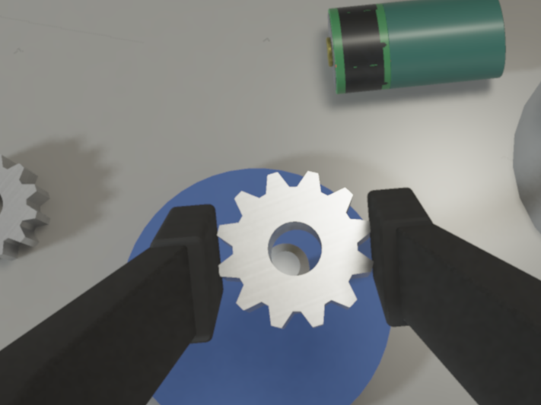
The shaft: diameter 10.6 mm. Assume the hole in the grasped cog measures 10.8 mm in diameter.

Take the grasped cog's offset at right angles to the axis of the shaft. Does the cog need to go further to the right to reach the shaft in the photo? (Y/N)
N
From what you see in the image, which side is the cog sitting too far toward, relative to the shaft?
The right
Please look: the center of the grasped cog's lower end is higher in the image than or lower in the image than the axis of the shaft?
higher
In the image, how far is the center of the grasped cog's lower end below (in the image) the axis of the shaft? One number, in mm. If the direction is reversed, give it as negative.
-1
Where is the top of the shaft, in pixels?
(285, 265)
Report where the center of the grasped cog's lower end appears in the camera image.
(296, 255)
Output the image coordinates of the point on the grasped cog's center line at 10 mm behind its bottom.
(295, 250)
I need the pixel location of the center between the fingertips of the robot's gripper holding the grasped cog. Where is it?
(294, 243)
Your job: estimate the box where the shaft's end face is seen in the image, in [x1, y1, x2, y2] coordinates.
[270, 251, 300, 280]
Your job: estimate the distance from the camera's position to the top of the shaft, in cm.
22.1 cm
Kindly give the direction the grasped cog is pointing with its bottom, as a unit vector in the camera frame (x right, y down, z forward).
[0.03, 0.20, 0.98]
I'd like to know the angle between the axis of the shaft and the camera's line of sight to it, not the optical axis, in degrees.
5 degrees
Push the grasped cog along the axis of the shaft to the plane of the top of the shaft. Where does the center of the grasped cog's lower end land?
(298, 260)
